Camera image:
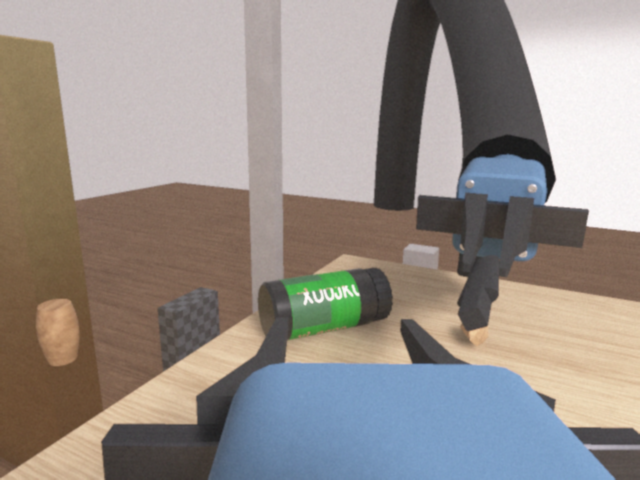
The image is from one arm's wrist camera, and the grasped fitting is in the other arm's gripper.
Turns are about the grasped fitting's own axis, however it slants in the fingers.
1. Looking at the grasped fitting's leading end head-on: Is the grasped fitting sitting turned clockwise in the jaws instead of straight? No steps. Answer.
no

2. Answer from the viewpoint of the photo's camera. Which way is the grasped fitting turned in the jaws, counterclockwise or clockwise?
counterclockwise

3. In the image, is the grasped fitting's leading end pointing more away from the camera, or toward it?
toward
